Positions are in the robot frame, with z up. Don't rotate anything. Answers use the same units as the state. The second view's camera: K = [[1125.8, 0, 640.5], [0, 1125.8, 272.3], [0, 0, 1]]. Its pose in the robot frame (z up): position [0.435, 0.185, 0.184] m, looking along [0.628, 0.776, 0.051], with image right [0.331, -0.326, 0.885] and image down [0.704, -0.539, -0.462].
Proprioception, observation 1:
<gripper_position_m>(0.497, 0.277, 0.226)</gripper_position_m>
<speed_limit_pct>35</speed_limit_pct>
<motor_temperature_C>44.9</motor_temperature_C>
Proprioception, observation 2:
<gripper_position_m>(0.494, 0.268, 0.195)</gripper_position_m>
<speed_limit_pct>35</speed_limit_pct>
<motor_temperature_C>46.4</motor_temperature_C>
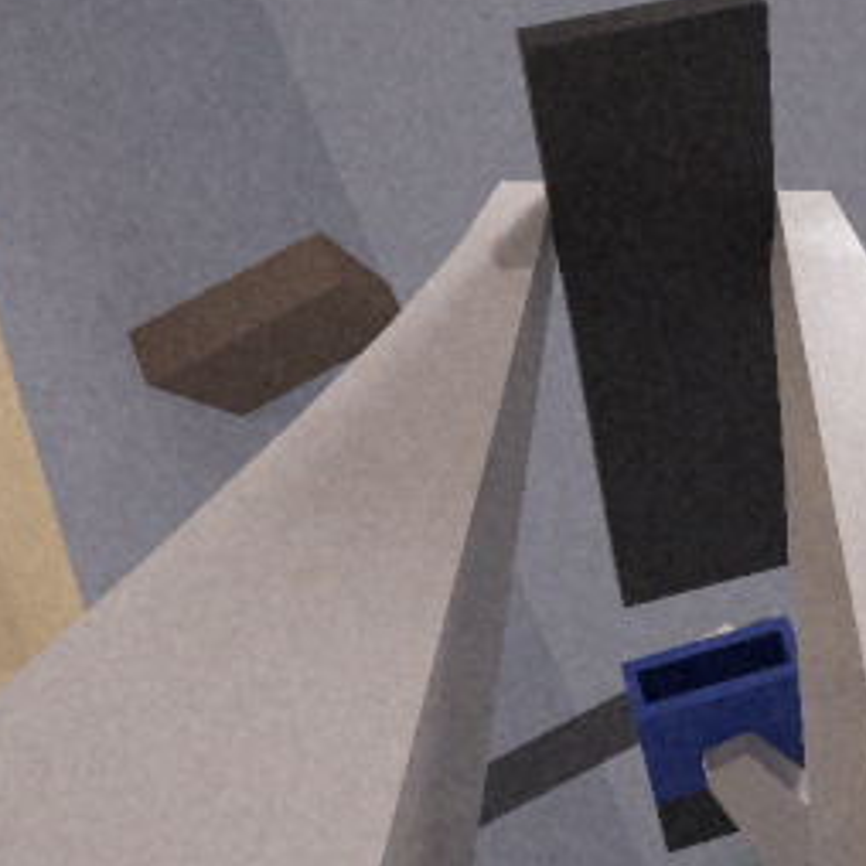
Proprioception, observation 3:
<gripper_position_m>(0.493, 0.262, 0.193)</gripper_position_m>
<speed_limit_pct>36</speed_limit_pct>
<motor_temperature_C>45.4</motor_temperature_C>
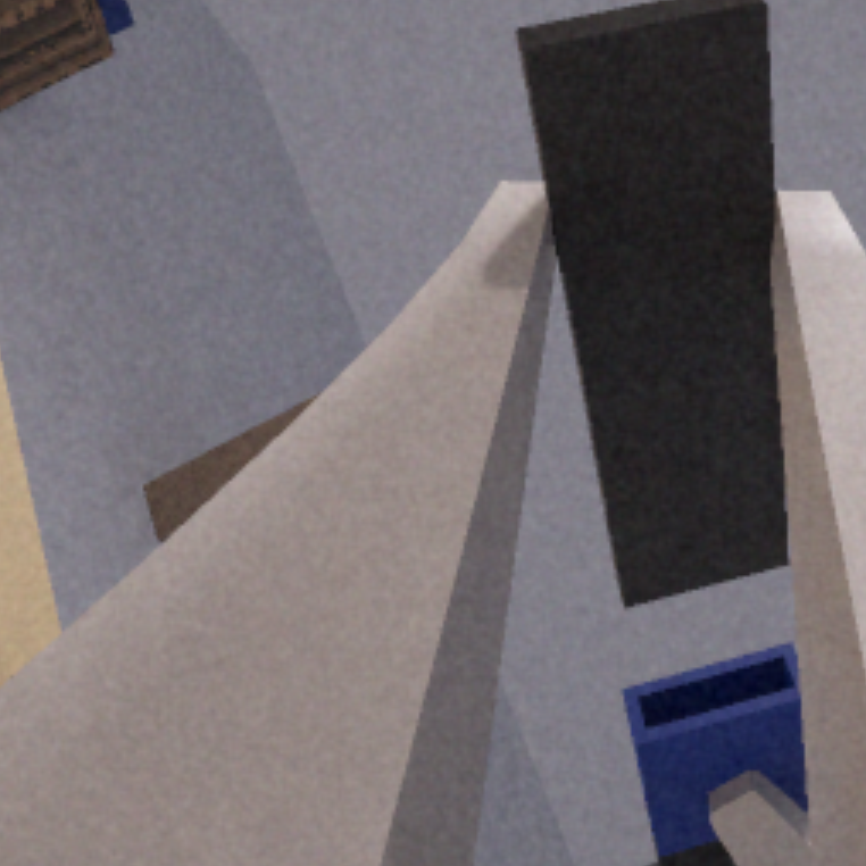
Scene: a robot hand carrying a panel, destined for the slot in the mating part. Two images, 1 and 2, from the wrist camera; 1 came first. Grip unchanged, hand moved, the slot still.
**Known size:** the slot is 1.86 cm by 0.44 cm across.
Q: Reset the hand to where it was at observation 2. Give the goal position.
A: (0.494, 0.268, 0.195)
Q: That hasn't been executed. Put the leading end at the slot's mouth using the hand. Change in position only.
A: (0.022, 0.000, -0.005)
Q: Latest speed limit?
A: 36%
